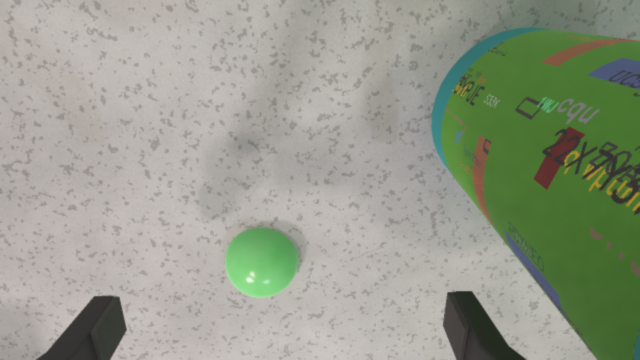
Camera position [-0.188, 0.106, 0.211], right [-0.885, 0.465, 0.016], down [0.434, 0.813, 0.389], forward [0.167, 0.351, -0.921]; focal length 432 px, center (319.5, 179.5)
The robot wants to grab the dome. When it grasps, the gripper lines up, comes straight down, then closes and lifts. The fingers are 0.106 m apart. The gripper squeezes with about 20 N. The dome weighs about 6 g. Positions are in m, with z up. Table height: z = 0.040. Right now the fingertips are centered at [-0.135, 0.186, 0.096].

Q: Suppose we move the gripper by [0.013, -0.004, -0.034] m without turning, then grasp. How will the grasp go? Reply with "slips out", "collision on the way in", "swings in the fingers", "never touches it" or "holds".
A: never touches it

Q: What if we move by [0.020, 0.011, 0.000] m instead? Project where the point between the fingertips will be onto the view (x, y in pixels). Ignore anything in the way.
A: [250, 354]

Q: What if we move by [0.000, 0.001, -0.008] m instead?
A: [287, 295]

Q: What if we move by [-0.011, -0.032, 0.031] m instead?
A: [249, 283]
